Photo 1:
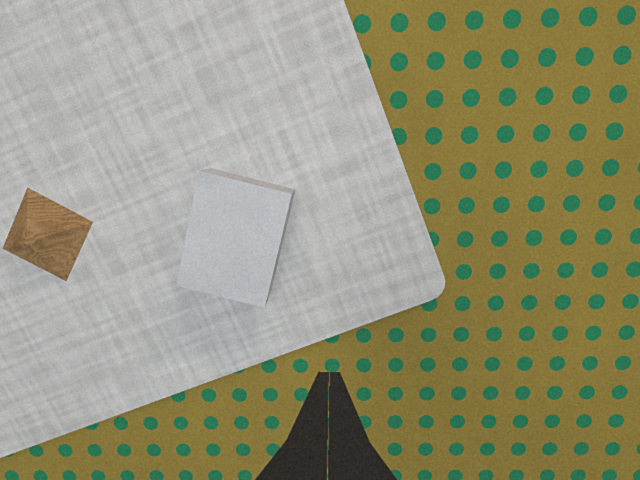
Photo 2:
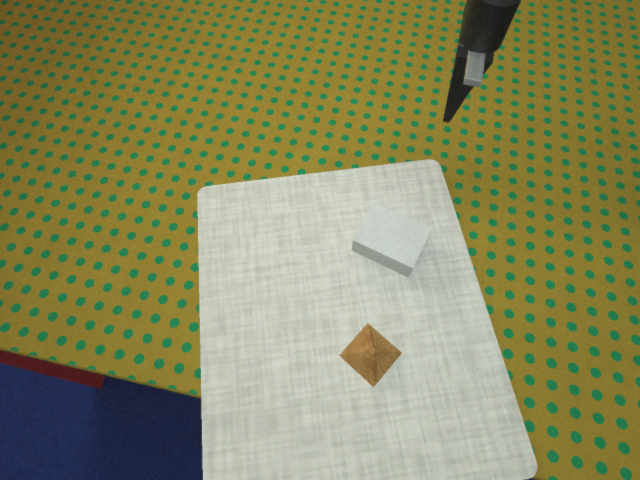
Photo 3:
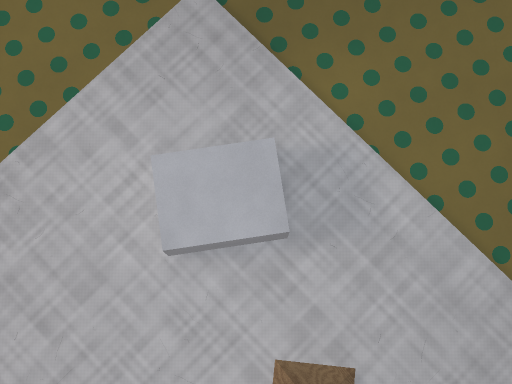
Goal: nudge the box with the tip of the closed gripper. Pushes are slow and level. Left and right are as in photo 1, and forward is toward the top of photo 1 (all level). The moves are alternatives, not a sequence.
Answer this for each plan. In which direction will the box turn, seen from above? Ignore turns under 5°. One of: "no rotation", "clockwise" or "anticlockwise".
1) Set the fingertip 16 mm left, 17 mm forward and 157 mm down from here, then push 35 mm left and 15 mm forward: anticlockwise
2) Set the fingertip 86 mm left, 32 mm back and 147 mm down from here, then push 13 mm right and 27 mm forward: no rotation
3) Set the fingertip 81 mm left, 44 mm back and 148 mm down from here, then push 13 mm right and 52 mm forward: no rotation
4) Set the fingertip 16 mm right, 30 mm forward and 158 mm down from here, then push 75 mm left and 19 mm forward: anticlockwise
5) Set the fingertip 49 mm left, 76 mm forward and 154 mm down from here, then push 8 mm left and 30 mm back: no rotation
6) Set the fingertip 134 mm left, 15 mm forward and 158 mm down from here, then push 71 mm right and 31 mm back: anticlockwise
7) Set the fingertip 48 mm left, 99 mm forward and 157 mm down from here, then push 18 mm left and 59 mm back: anticlockwise
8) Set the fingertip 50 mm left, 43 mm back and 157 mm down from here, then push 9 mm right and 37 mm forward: anticlockwise
